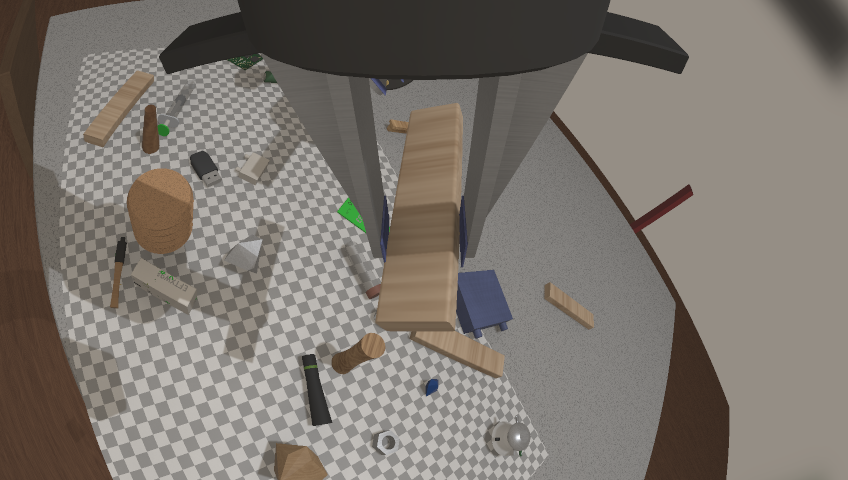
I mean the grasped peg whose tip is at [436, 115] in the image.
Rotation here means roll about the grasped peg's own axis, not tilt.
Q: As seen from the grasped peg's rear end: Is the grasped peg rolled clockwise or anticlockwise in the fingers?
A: Anticlockwise
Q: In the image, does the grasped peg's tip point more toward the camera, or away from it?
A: Away
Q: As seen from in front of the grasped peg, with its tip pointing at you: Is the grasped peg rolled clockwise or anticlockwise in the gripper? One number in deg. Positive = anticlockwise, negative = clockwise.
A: -17
